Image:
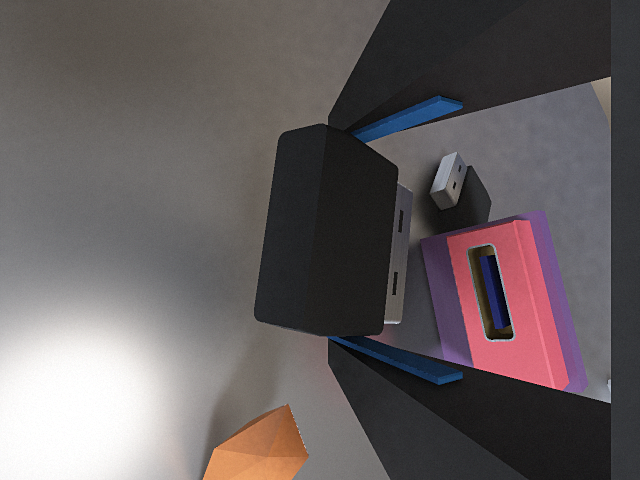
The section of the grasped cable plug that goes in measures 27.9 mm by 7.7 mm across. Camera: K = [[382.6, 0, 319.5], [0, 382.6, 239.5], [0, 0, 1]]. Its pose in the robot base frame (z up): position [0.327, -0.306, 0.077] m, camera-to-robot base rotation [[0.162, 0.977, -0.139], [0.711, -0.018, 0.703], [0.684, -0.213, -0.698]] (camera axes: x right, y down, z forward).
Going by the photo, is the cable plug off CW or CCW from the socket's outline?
It's off 12.3° CW.

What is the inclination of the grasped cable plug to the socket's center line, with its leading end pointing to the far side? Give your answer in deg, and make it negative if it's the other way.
8.8

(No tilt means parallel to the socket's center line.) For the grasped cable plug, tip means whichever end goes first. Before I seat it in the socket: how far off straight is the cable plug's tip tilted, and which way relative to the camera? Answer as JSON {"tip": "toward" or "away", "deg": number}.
{"tip": "away", "deg": 8.8}

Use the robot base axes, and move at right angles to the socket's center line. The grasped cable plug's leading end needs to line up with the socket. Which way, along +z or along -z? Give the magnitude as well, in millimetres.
-z, 2.9 mm

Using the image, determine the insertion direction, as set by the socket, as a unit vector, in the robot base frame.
[0.00, 1.00, 0.00]

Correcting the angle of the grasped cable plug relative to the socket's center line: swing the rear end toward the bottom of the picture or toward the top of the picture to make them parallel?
Down

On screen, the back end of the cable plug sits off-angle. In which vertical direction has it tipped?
Up

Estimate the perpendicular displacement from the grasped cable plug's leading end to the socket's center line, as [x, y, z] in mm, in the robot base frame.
[13.5, 0.0, -2.9]

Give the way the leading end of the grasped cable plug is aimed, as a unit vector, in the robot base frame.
[0.17, 0.97, -0.15]

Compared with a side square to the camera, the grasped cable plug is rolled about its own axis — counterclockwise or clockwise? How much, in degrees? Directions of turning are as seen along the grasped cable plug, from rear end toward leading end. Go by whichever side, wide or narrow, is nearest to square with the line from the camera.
Counterclockwise, 13.7 deg
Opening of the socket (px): (489, 292)
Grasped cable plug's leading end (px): (391, 254)
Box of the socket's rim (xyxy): [466, 244, 514, 339]
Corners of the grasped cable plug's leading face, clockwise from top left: (381, 192), (414, 189), (401, 324), (368, 319)
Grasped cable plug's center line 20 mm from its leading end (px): (335, 237)
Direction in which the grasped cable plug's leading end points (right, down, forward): [0.62, 0.18, 0.76]
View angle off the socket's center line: 22.9 deg
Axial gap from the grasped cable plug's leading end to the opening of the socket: 51.5 mm
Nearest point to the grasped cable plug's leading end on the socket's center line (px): (392, 320)
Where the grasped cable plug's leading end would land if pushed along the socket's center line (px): (489, 247)
